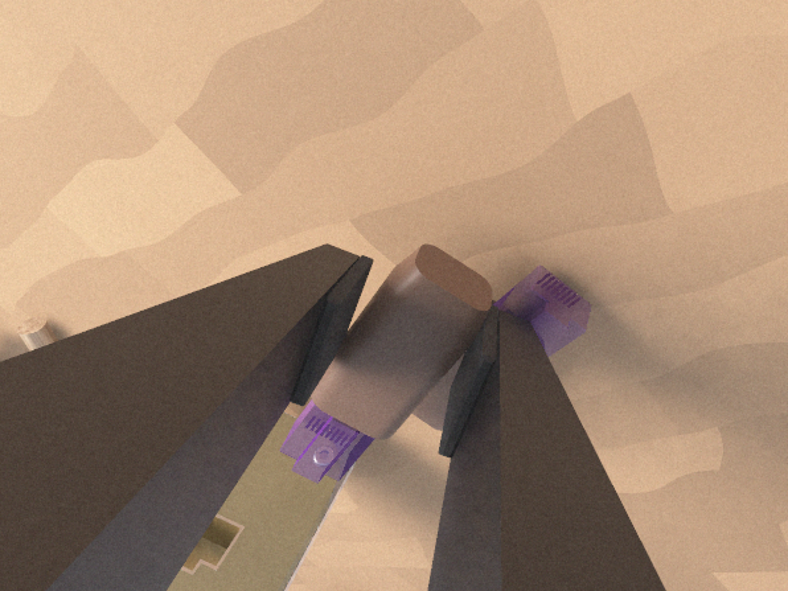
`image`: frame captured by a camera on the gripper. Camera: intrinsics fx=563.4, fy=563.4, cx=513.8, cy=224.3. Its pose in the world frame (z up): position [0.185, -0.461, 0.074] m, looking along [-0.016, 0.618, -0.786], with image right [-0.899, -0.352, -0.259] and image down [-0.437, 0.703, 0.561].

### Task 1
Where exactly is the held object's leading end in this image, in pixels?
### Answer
(315, 452)

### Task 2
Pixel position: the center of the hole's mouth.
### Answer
(200, 533)

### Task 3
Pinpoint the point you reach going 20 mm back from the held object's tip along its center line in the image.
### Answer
(370, 382)

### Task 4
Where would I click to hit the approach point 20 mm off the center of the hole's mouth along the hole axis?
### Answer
(201, 492)

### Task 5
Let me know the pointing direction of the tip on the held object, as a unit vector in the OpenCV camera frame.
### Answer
[-0.59, 0.72, 0.36]

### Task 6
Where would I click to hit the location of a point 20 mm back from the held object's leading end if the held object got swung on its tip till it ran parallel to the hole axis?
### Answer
(332, 394)

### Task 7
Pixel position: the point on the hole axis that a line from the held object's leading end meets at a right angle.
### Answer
(201, 466)

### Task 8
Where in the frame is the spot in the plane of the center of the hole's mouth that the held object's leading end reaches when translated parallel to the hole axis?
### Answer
(296, 517)

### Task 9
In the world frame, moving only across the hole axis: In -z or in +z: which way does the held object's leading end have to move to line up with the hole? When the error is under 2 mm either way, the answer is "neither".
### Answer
+z

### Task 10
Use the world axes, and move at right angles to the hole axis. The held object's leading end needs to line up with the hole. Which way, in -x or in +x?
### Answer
+x

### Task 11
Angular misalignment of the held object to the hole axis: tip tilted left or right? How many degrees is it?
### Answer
left, 17.7 degrees

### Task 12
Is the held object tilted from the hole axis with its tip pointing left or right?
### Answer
left

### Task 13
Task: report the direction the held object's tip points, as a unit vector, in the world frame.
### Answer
[0.21, 0.94, 0.27]

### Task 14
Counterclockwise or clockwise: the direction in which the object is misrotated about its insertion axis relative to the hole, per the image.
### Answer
counterclockwise

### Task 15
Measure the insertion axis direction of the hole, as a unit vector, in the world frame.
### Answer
[0.00, 1.00, 0.00]

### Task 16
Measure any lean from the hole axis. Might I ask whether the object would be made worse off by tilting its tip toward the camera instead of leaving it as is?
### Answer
Yes

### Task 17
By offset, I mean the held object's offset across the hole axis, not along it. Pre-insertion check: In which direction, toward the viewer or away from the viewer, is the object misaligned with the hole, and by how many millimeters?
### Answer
Away from the viewer, 2.5 mm

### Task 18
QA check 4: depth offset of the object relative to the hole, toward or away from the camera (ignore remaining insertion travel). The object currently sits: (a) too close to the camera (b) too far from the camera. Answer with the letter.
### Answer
b

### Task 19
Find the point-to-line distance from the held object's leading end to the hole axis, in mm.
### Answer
17.9 mm

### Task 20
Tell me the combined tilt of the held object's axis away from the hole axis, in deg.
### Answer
20.1 degrees
